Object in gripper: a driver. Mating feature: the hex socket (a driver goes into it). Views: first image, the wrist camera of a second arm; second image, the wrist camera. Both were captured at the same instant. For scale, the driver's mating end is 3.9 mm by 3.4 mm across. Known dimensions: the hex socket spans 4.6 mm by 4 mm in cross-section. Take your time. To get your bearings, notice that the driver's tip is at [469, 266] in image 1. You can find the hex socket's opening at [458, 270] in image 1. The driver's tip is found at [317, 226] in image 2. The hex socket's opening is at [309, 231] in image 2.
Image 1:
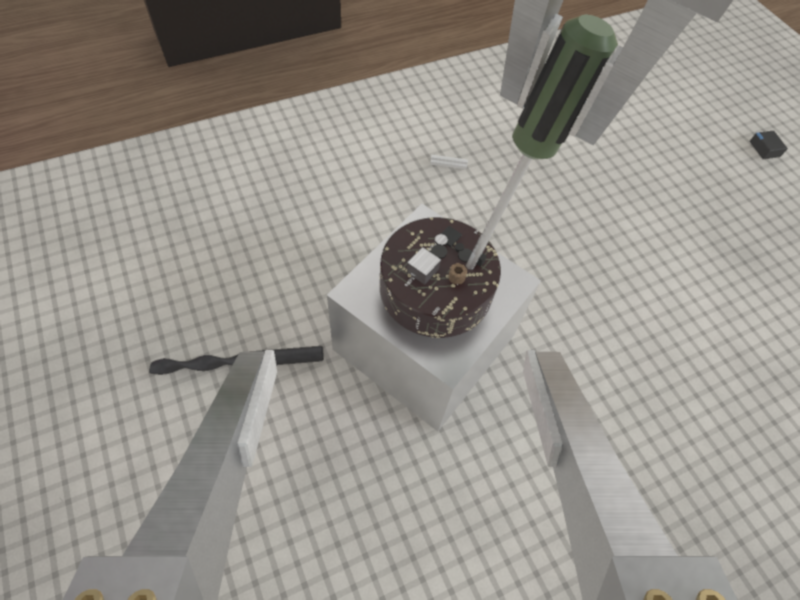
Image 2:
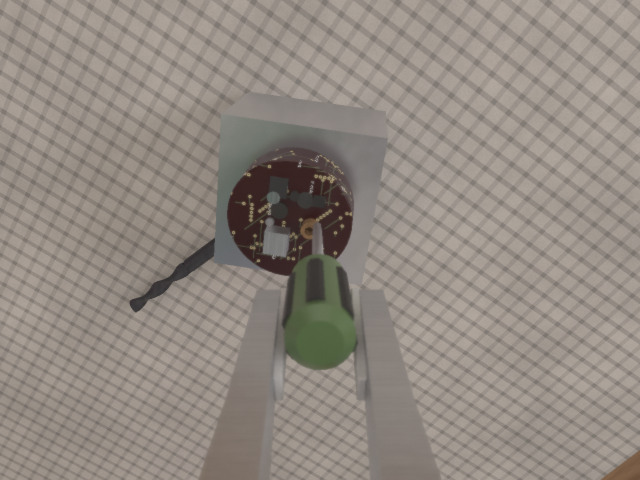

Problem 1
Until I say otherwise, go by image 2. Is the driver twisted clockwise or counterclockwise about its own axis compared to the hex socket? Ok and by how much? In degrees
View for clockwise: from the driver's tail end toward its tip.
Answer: Hard to tell from this view: somewhere between 9.0° clockwise and 20.0° counterclockwise. A closer look or another angle would help.
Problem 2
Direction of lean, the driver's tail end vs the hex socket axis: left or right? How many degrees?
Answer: 3.4° right
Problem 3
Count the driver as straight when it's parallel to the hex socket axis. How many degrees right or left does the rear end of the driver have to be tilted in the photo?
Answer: 3.4° left.
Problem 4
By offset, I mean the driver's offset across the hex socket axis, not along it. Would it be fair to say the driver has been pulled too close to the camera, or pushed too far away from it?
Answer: pulled
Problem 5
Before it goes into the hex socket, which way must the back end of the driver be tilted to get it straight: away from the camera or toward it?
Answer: The back end must be tilted 10.5° away from the camera.
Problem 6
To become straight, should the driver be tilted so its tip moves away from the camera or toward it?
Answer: It should be tilted so its tip moves toward the camera.
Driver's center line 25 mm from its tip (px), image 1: [489, 229]
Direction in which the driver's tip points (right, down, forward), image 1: [-0.23, 0.57, 0.79]
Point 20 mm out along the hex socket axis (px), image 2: [303, 251]
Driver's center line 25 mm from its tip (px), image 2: [317, 241]
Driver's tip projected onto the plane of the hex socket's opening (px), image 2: [317, 224]
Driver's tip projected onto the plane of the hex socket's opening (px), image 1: [469, 268]
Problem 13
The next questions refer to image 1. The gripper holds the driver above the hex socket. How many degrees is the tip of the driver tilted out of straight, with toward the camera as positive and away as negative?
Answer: +7.5°
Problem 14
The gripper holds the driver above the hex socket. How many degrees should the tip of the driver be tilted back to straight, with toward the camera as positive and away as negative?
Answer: -7.5°
